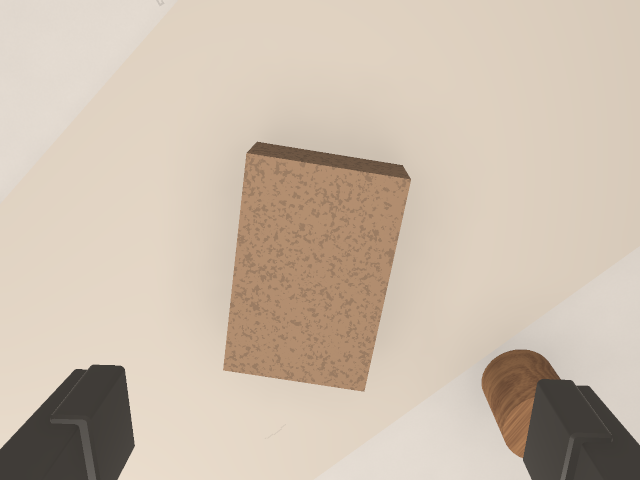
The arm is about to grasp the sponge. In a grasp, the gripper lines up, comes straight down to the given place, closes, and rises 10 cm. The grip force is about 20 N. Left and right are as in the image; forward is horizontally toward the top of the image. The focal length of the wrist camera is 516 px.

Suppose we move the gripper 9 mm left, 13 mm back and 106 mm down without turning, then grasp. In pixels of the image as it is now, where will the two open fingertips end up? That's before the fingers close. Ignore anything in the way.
(210, 267) and (410, 273)

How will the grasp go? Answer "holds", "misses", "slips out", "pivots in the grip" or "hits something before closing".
holds
